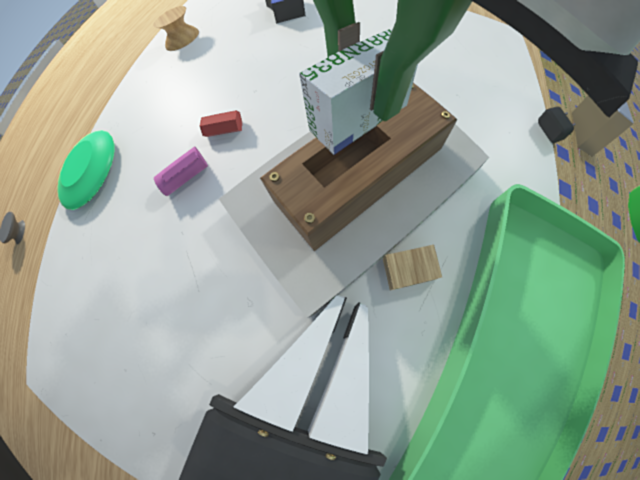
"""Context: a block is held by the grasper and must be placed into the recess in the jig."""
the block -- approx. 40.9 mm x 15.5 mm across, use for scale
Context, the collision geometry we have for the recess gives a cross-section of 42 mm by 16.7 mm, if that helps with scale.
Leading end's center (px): (359, 116)
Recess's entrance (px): (347, 150)
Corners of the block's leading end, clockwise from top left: (309, 130), (381, 85), (406, 105), (333, 155)
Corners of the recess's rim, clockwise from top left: (301, 163), (367, 117), (391, 138), (324, 188)
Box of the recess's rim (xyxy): [301, 117, 391, 188]
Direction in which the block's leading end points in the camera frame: [0.07, 0.24, 0.97]

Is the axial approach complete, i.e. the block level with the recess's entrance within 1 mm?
No
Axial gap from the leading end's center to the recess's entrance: 2.2 cm
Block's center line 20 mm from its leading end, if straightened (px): (362, 82)
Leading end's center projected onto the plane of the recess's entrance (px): (357, 144)
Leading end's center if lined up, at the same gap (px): (348, 122)

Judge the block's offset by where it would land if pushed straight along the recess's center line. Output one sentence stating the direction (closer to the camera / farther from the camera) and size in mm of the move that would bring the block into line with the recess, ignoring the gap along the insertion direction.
Move it 4 mm closer to the camera.

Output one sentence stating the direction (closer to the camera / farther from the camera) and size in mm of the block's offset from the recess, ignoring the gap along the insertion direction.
The block is 4 mm farther from the camera.

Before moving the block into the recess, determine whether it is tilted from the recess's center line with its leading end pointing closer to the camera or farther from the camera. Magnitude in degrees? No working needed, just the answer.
0°

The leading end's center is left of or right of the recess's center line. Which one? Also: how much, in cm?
0.5 cm right

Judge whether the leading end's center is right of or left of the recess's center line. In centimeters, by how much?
0.5 cm right
